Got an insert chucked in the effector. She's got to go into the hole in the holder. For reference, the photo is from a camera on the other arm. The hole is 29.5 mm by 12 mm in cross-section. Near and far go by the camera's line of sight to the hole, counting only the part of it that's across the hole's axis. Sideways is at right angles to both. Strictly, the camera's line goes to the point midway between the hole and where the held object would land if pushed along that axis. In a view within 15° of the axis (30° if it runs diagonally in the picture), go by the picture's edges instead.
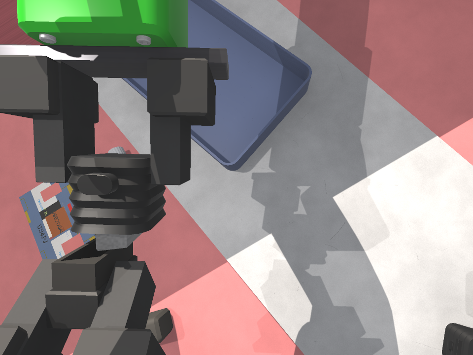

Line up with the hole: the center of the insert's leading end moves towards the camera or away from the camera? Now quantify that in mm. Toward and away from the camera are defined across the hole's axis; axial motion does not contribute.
4 mm towards
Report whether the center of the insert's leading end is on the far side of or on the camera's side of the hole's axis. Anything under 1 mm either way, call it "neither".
Far side
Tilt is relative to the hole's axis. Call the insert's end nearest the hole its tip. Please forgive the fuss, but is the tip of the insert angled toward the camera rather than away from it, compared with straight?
No
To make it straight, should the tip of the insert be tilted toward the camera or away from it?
The tip should be tilted 3° toward the camera.
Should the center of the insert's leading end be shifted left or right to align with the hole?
Left
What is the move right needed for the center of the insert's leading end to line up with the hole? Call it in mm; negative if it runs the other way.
-10
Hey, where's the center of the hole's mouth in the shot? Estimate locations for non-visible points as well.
(98,247)
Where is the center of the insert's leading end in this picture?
(124,239)
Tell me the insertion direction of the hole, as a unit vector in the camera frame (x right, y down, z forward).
[-0.02, 1.00, 0.08]
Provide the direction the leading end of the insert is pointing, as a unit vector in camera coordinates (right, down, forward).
[-0.03, 0.99, 0.14]
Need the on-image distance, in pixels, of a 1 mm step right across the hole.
2.7
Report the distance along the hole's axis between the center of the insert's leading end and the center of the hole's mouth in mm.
1 mm
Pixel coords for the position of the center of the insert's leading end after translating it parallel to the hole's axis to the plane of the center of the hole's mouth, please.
(124,241)
